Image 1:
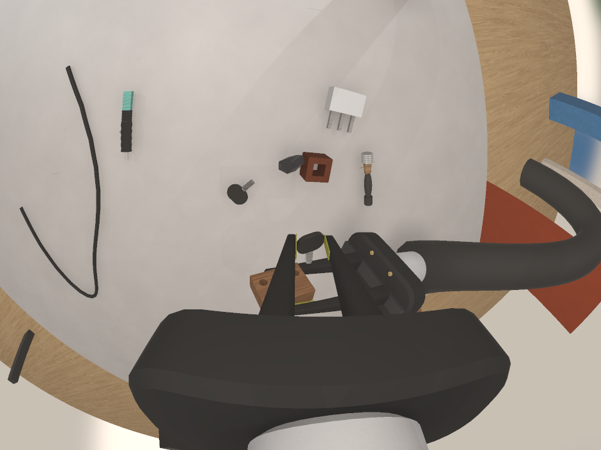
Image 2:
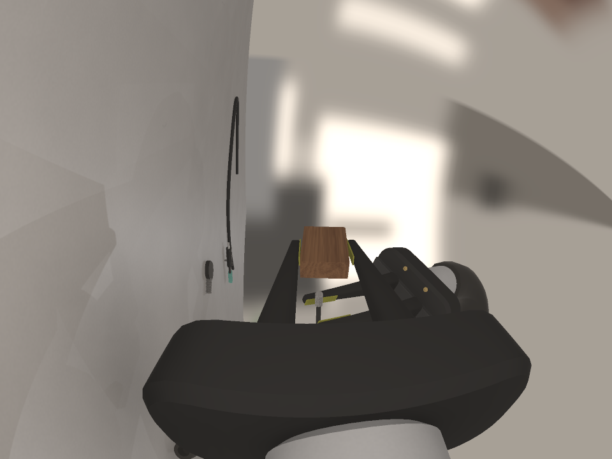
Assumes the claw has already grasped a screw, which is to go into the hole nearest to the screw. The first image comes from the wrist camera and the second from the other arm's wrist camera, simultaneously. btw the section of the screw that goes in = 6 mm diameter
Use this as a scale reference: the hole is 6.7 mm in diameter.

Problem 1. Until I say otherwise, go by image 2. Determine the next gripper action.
Swing the screw's back end 6° toward the viewer, pivoting on its tip. Move the screw 2 mm to the left and 9 mm away from the viewer. Then slide it straight in.
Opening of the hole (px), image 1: [295, 272]
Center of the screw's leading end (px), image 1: [308, 261]
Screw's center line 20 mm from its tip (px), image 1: [310, 244]
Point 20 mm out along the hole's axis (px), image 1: [298, 256]
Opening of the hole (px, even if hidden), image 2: [316, 272]
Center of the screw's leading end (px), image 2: [319, 294]
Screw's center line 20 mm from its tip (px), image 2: [318, 309]
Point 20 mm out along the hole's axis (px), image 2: [315, 291]
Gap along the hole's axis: 13 mm
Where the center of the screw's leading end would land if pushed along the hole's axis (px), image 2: [319, 280]
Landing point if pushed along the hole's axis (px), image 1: [306, 271]
